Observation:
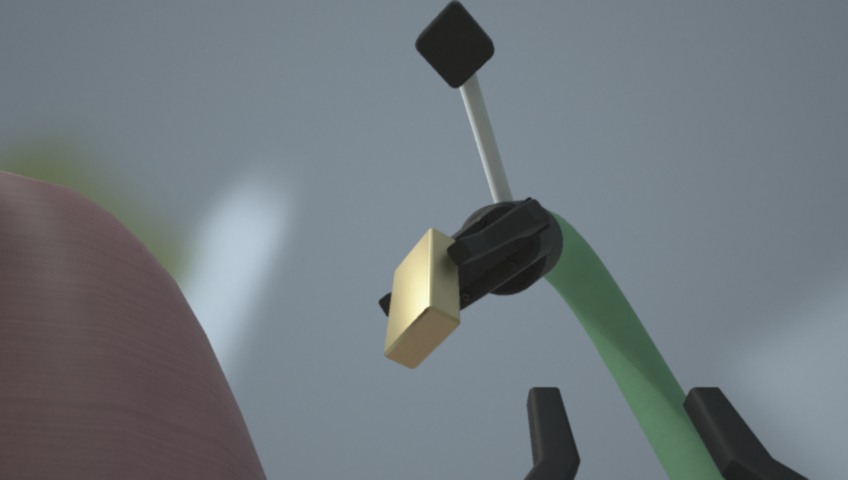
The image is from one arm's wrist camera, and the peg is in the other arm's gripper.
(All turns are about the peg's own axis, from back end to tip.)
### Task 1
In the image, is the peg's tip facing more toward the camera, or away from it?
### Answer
Toward

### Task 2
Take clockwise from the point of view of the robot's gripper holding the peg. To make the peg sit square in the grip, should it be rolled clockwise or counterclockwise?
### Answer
Counterclockwise

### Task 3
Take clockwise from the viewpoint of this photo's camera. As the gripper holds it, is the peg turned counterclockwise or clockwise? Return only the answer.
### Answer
Counterclockwise

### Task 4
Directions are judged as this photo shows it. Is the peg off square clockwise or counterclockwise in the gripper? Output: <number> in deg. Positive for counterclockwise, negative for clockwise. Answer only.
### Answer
11
